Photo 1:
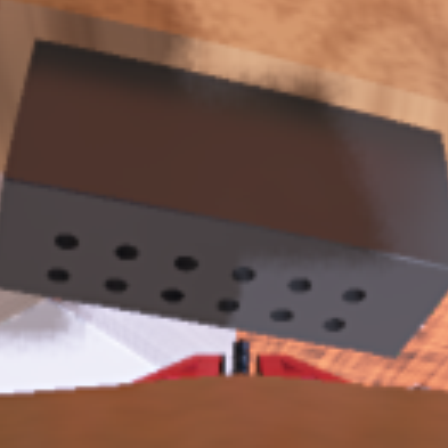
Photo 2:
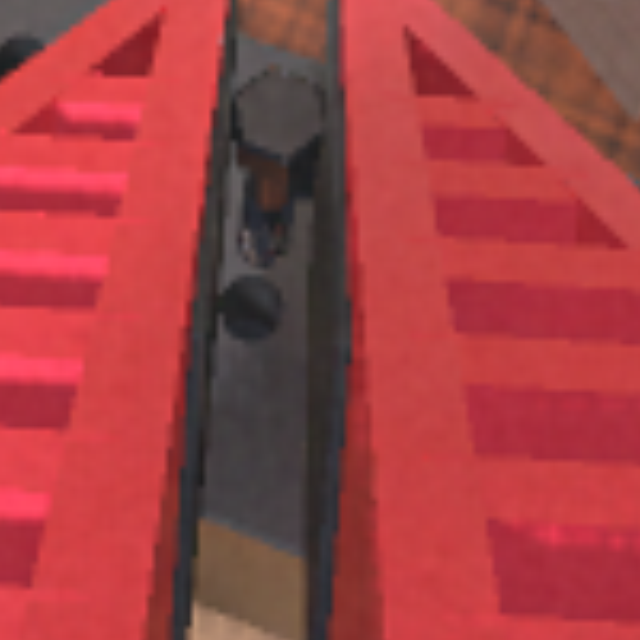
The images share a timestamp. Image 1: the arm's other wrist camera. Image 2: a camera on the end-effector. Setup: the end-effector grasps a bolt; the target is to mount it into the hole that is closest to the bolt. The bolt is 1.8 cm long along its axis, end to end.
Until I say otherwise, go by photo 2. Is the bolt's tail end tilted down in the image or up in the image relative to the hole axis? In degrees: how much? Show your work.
Tip at (263, 242)
10 mm back along its center line: (272, 175)
If it were straight, that would be at (269, 187)
The difference has a component of 11.9 px up in the image
At about 18.77 px/mm, that's 11.9 / 18.77 = 0.6 mm
Its tail end leans asin(0.6 / 10) = 3° that way, so its tip points down in the image
Answer: 3 degrees up
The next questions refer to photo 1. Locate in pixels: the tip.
(241, 343)
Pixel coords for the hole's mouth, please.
(243, 274)
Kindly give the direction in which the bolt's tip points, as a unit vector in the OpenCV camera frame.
[0.01, -0.87, 0.50]
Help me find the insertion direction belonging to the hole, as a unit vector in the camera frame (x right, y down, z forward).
[0.00, -0.83, 0.55]
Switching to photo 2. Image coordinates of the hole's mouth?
(251, 307)
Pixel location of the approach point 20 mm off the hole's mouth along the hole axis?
(260, 209)
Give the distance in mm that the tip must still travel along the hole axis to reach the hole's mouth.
13.8 mm
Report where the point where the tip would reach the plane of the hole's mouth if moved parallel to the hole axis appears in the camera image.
(257, 307)
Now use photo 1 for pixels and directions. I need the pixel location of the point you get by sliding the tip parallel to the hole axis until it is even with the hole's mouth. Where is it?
(241, 274)
